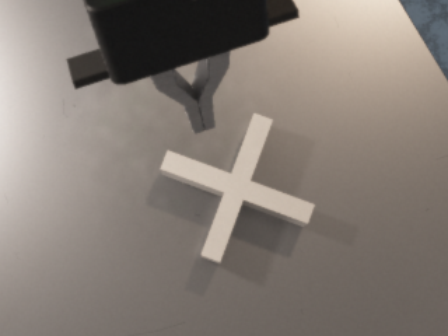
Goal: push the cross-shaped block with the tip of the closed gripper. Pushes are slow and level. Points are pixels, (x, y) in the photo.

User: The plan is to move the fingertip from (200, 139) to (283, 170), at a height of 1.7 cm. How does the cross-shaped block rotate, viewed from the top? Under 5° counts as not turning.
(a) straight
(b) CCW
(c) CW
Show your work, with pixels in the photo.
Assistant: In the photo, it goes mostly right.
The center of mass is at (236, 189).
The push's line passes above the center of mass.
Pushing right, above the center of mass, turns it clockwise.
Answer: c
